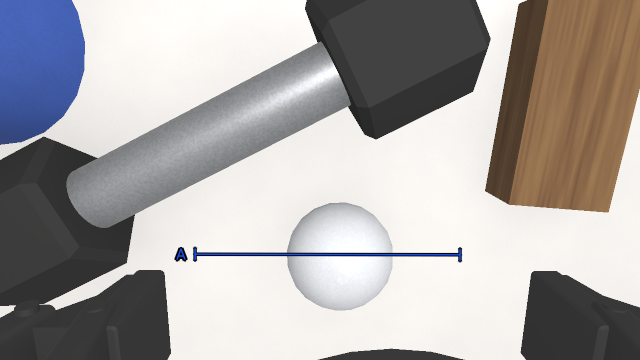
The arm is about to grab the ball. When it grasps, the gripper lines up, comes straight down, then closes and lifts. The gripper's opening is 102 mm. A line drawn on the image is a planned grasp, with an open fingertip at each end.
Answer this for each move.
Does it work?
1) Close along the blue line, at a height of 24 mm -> Yes
